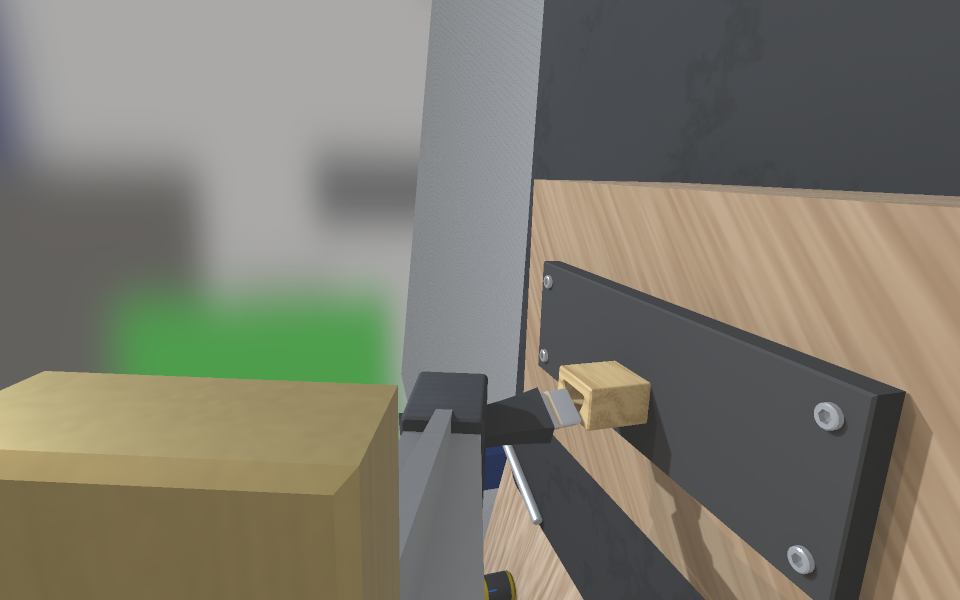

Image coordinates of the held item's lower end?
[572, 409]
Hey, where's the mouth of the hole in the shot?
[572, 396]
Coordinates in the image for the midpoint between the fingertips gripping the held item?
[452, 421]
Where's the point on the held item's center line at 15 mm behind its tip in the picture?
[510, 421]
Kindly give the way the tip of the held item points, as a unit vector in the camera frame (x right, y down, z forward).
[0.96, -0.14, 0.23]
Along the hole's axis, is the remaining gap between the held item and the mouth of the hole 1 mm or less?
yes
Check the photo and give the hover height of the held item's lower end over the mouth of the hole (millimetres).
0.4 mm
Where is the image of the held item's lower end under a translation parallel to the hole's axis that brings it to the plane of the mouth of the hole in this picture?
[574, 408]
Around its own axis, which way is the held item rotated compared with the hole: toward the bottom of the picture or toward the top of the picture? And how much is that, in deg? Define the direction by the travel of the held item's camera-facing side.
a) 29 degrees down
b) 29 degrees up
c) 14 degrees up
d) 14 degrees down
a
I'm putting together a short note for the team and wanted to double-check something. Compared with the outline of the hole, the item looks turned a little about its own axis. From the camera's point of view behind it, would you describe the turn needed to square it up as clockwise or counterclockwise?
Counterclockwise
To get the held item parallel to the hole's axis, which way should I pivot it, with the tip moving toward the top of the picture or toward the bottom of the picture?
down
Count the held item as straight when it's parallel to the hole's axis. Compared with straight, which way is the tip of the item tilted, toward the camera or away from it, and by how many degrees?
Toward the camera, 5°
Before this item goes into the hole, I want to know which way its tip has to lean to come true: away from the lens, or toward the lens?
Away from the lens
